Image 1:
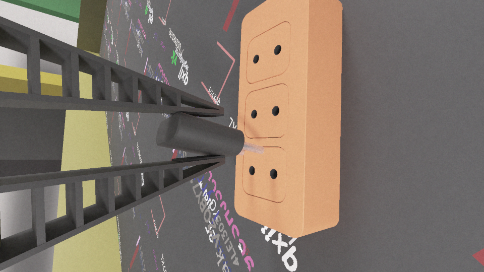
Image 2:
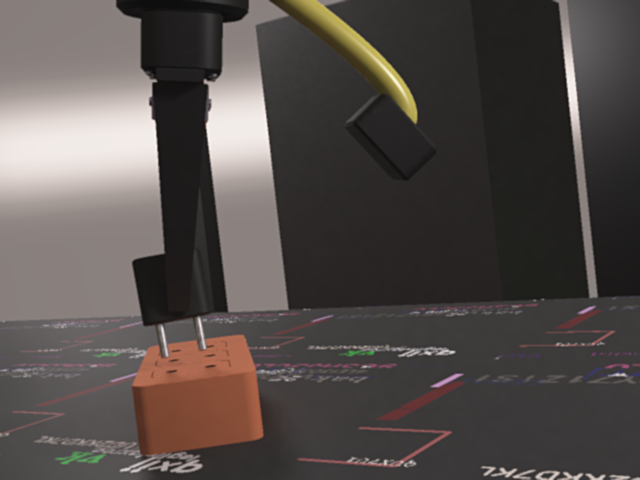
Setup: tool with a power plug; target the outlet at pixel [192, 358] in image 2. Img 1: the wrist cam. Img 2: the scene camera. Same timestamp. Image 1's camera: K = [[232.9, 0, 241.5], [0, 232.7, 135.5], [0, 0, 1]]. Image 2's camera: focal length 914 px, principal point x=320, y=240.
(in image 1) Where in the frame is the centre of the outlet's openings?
x=264, y=112

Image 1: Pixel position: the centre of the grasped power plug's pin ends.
x=252, y=151

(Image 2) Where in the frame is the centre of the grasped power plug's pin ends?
x=184, y=354

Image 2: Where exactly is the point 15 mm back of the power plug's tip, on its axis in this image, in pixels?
x=179, y=325

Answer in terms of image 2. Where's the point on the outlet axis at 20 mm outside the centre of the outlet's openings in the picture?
x=187, y=320

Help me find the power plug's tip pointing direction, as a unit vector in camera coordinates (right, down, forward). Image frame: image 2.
[0.20, 0.97, -0.13]

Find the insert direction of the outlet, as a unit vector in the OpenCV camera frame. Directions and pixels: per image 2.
[0.11, 0.99, 0.04]

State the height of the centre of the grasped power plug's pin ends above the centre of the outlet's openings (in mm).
6

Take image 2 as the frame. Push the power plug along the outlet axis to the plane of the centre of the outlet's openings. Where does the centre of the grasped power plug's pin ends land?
x=185, y=365

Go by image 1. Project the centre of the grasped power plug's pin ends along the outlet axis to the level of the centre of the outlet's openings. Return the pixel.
x=259, y=151

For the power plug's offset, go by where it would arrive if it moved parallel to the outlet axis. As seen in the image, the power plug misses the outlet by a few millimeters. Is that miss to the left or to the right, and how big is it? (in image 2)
To the left, 4 mm

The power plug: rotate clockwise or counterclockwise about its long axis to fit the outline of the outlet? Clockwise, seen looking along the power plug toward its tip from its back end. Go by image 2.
Clockwise

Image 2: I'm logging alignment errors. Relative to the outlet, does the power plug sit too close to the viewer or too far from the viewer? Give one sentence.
It sits too close to the viewer.

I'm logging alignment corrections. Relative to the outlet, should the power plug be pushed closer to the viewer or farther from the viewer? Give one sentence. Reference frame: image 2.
It should be pushed farther from the viewer.

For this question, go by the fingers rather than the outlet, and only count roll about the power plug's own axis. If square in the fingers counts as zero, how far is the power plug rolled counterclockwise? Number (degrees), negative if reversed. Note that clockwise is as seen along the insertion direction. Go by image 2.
6

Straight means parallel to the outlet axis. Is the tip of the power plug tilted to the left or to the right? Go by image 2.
The tip is tilted to the right.

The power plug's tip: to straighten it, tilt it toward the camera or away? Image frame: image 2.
Away, by 10°.

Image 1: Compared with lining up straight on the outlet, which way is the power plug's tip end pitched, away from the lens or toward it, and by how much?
Toward the lens, 5°

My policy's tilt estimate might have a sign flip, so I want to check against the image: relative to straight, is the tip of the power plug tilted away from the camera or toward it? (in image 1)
The tip is tilted toward the camera.

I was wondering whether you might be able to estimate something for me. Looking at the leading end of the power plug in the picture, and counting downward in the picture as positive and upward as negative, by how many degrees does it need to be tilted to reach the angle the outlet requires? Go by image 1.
-10°

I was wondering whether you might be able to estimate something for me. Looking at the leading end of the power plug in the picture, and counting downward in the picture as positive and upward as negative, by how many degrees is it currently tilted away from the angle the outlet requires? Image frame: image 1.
+10°
